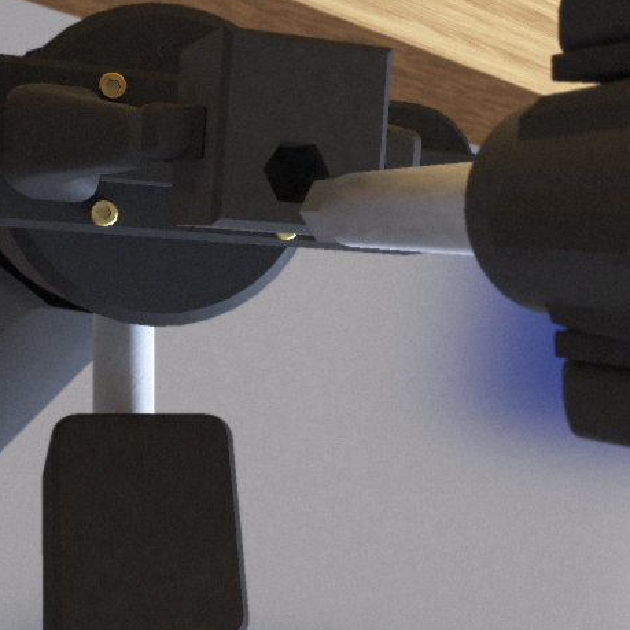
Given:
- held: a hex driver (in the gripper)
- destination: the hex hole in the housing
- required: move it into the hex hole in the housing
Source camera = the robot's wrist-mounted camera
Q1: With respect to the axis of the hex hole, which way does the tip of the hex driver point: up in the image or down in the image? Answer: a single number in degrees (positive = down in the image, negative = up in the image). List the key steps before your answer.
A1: Tip at [331, 210]
50 mm back along its center line: [489, 208]
If it were straight, that would be at [489, 208]
The difference has a component of 0.0 px up in the image
At about 10.39 px/mm, that's 0.0 / 10.39 = 0.0 mm
Its back end leans asin(0.0 / 50) = 0° that way
=> 0

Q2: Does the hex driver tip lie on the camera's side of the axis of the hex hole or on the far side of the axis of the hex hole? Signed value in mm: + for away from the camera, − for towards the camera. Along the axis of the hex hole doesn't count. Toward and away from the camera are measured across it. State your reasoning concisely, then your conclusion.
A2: Tip at [331, 210], hex hole at [296, 172]
Gap along the axis ≈ 10.7 mm
Pushed straight in, it lands at [308, 210]
Its miss has a component of 8.6 px away from the camera
Scale that way ≈ 6.97 px/mm
Offset = 8.6 / 6.97 = 1.2 mm
=> 1.2

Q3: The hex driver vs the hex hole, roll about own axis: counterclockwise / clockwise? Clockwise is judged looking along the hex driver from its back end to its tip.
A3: Counterclockwise

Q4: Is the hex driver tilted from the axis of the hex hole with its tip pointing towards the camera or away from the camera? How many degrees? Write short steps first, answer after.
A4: If it were straight, the hex driver would be seen about 18° from end-on
It's seen about 18° from end-on
Its back end leans 18 - 18 = 0°
=> 0°
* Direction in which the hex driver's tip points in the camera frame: [-0.38, -0.03, 0.92]
